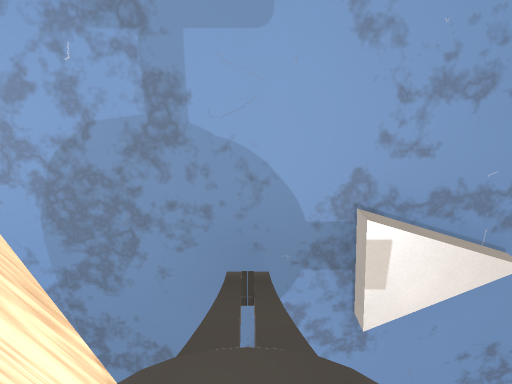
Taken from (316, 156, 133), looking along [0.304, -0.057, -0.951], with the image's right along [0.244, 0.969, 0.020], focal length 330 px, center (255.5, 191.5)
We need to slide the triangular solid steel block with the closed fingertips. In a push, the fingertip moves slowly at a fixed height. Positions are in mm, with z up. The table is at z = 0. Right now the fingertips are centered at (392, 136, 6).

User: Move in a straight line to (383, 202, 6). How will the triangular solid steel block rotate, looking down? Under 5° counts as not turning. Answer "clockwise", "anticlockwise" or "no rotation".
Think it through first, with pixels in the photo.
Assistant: The push goes from (247, 274) to (394, 220).
In the photo, it goes mostly right.
The center of mass is at (412, 267).
The push's line passes above the center of mass.
Pushing right, above the center of mass, turns it clockwise.
Answer: clockwise

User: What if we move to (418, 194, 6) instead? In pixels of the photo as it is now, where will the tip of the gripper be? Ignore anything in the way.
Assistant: (387, 293)
